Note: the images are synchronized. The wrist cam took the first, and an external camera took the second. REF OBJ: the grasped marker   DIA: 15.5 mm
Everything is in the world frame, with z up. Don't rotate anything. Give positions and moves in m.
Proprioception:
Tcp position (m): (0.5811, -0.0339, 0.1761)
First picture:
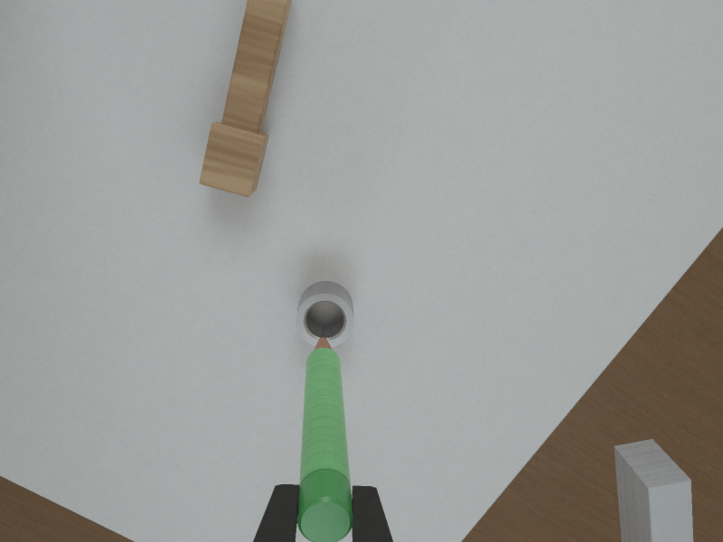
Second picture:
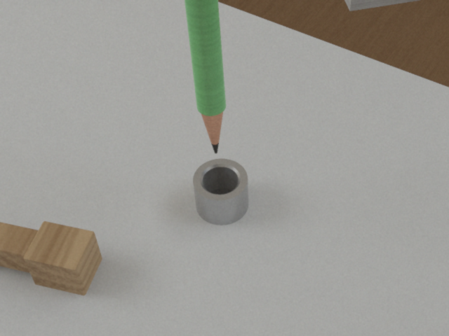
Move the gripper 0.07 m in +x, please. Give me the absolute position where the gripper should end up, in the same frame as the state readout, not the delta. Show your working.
Now at (0.5811, -0.0339, 0.1761)
Move by (0.0700, 0.0000, 0.0000)
x: 0.5811 + 0.0700 = 0.6511
y: -0.0339 + 0.0000 = -0.0339
z: 0.1761 + 0.0000 = 0.1761
Answer: (0.6511, -0.0339, 0.1761)

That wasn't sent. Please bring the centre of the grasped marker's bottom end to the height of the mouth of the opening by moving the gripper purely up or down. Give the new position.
(0.5811, -0.0339, 0.1526)
